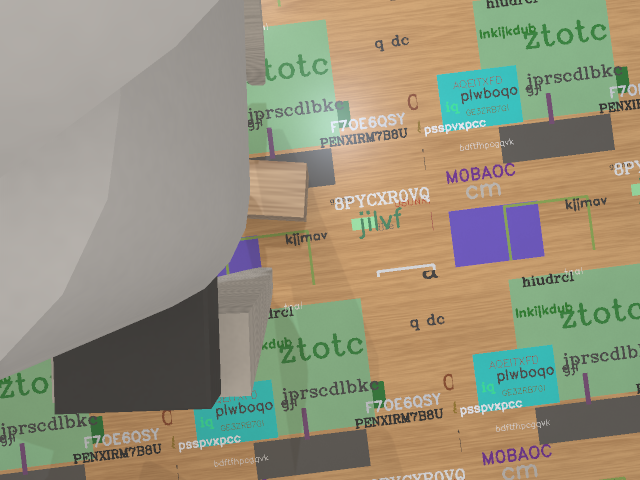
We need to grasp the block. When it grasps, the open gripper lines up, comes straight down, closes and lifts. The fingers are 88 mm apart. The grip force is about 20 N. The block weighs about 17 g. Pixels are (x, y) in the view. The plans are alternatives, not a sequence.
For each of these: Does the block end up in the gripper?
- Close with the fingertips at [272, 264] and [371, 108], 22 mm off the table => No.
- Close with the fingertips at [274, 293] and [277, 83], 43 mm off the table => No.
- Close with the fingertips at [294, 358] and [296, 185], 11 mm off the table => No.
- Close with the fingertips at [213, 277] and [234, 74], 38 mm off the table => No.
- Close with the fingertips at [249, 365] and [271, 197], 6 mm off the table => No.
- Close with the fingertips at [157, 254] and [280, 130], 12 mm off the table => No.
